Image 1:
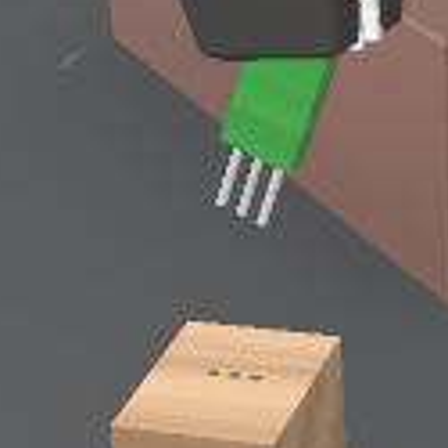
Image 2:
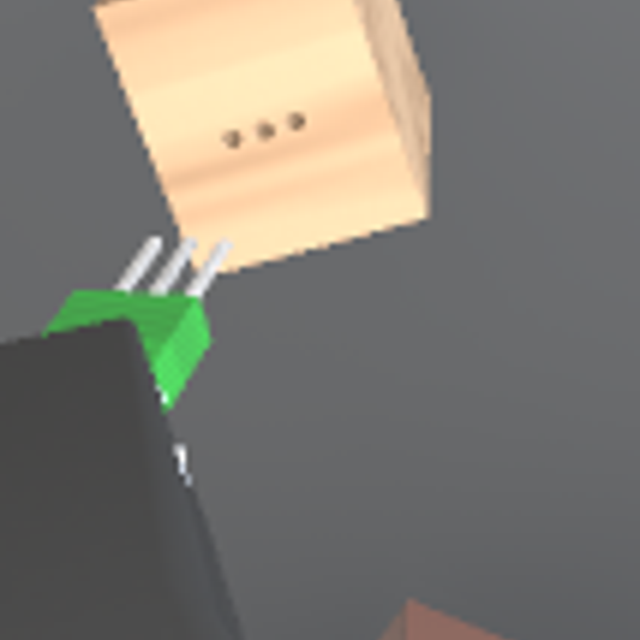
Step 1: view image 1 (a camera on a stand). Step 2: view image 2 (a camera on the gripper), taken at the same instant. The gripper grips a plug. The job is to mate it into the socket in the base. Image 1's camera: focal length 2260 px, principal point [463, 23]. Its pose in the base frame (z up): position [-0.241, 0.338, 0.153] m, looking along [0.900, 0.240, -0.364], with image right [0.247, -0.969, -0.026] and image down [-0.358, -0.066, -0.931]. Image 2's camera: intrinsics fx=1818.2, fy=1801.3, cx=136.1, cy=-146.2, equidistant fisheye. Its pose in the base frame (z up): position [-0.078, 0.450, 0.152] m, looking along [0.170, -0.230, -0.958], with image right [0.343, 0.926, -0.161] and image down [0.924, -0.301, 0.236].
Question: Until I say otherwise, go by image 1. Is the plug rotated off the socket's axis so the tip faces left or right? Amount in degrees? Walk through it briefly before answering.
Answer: Tip at [241, 213]
10 mm back along its center line: [268, 131]
If it were straight, that would be at [235, 128]
The difference has a component of 32.9 px right
At about 9.4 px/mm, that's 32.9 / 9.4 = 3.5 mm
Its back end leans asin(3.5 / 10) = 20° that way, so its tip points left
So: Left, 20°
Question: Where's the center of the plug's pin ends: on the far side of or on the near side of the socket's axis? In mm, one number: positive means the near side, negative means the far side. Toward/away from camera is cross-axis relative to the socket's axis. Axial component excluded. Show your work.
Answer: Image 1: tip at [241, 213], socket at [236, 374]
Image 2: tip at [190, 242], socket at [262, 131]
Let g be the gap along the axis, d the offset away from image 1's camera, and s the offset to the right in image 1
s ≈ 1.8 mm
In image 1 it looks 17.0 mm out along the axis: 0.87 g + 0.5 d = 17.0
In image 2 it looks -2.8 mm across the axis (right is positive): 0.81 d - 0.59 s = -2.8
Solving: g = 20.8 mm, d = -2.1 mm
So: 2.1
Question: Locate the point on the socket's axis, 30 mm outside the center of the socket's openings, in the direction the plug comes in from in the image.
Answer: [218, 128]
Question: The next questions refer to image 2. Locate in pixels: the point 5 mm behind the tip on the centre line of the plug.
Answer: [159, 289]
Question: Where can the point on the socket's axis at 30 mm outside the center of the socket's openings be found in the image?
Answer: [214, 316]
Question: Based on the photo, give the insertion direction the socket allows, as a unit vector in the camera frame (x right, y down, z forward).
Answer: [0.16, -0.24, 0.96]
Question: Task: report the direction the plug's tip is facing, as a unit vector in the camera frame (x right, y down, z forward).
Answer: [0.41, -0.44, 0.80]
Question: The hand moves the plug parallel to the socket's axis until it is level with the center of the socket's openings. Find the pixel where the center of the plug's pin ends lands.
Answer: [227, 124]
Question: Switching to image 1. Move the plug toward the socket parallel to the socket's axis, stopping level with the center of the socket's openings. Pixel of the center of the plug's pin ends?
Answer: [252, 382]
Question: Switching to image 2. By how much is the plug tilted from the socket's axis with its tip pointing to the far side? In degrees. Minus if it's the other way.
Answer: -17
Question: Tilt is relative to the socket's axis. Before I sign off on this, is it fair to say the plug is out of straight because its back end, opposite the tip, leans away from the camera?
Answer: Yes
